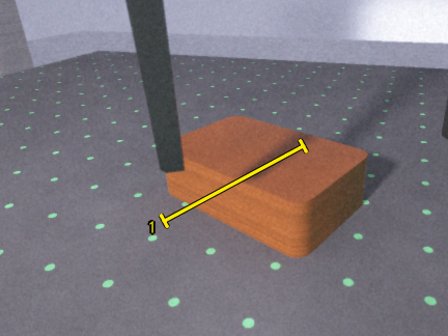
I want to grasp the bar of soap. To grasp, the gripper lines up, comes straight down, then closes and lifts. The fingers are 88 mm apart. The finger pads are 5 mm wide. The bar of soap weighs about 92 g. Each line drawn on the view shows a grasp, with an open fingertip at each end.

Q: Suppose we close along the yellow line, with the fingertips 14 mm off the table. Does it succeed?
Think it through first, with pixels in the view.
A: Open fingertips: (164, 221) and (303, 146)
Way in: clear.
The fingers overlap it by 11 mm from their tips.
Width at the pads: 54 mm
Once gripped, the pads press on it head-on.
Weight: about 92 g
Center of mass: (261, 172), 1 mm horizontally from the middle of where it's gripped
The pads can hold that.
Answer: Yes
